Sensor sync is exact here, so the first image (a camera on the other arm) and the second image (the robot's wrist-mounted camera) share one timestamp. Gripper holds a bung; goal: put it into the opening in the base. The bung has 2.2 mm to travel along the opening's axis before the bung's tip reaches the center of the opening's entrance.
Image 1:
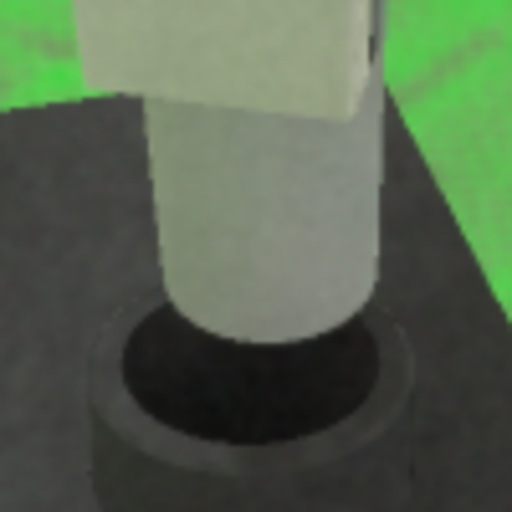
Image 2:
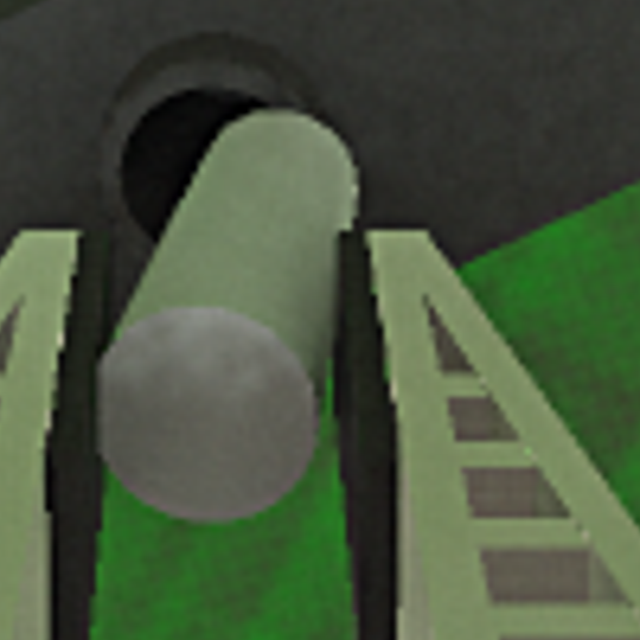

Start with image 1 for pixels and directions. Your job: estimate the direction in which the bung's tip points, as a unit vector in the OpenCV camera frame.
[0.03, 0.76, 0.65]
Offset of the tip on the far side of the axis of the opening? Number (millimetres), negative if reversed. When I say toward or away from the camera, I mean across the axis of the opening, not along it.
4.7
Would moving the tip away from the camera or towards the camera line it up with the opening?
Towards
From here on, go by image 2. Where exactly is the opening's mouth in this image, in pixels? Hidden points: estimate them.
[211, 175]
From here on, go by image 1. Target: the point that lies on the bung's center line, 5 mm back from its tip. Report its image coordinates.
[267, 195]
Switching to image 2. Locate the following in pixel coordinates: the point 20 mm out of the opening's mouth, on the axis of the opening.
[194, 285]
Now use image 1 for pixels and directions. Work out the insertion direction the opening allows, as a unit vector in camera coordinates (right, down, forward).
[0.01, 0.81, 0.58]
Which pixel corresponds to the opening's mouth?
[250, 360]
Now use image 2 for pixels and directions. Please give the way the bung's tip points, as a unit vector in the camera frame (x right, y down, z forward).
[0.14, -0.18, 0.97]
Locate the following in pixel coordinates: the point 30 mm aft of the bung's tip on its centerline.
[219, 365]
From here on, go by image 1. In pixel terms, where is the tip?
[270, 269]
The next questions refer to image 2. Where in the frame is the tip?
[278, 185]
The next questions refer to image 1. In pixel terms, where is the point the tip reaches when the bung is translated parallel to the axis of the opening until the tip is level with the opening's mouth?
[270, 303]
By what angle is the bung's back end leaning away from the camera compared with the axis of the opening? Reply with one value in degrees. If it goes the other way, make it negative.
-5
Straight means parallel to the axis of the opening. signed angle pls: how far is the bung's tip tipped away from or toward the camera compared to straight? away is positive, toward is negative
+5°
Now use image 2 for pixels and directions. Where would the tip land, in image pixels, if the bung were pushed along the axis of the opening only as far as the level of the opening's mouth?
[279, 174]
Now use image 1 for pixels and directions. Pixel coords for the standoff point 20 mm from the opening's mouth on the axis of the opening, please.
[245, 25]
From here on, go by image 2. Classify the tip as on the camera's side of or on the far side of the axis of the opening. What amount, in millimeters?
Camera's side, 0.6 mm
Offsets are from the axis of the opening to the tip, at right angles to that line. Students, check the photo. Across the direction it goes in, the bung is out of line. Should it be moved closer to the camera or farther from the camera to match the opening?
Farther
